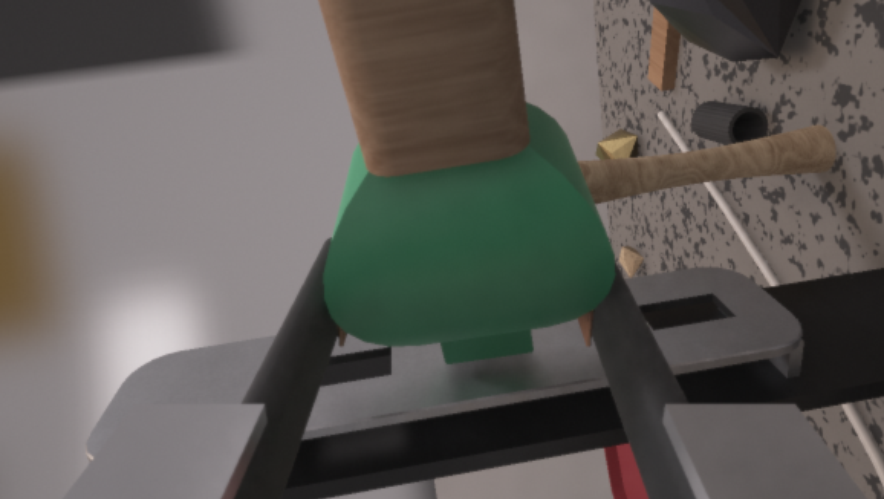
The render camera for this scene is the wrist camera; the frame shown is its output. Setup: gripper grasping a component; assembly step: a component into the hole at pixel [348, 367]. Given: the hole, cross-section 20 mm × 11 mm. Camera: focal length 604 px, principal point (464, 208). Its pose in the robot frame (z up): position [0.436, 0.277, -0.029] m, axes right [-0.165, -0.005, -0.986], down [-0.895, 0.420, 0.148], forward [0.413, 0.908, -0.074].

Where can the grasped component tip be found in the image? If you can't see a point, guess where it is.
(488, 342)
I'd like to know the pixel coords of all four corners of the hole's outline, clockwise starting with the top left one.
(307, 360), (391, 346), (391, 374), (301, 390)
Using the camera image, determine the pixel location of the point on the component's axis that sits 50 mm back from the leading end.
(449, 145)
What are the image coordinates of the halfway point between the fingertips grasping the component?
(464, 264)
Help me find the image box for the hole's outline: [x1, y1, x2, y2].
[301, 346, 391, 390]
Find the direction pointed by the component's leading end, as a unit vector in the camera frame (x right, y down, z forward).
[0.16, 0.83, 0.54]
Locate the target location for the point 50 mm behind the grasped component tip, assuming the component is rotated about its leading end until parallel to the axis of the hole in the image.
(463, 125)
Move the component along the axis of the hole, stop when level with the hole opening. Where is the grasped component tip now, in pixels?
(489, 355)
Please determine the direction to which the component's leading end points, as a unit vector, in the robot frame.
[-0.54, 0.84, -0.08]
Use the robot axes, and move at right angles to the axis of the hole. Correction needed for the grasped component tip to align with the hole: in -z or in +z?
+z
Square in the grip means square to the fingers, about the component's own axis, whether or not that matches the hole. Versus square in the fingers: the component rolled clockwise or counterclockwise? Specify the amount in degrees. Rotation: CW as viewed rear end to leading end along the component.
counterclockwise, 2°
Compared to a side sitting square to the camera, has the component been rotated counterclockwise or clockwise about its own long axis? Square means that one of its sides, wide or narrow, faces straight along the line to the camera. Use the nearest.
clockwise
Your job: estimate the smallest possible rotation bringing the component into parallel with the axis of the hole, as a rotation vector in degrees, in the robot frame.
[3, 3, 10]
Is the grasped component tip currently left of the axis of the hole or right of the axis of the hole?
right
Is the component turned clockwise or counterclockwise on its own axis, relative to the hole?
clockwise
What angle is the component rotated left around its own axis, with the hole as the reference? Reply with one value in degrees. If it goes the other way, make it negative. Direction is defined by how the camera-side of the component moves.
+6
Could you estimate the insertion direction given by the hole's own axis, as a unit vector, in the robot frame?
[-0.69, 0.73, 0.00]
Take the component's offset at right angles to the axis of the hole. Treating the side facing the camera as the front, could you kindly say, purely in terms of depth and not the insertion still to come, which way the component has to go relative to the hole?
Toward the back
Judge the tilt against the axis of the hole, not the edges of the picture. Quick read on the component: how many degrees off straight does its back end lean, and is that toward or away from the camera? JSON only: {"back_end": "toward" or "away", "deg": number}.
{"back_end": "toward", "deg": 10}
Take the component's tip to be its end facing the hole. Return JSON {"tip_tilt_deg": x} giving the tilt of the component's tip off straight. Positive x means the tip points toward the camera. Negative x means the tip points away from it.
{"tip_tilt_deg": -10}
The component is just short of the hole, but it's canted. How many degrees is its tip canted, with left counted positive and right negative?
-5°
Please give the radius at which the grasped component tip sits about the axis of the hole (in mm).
33 mm
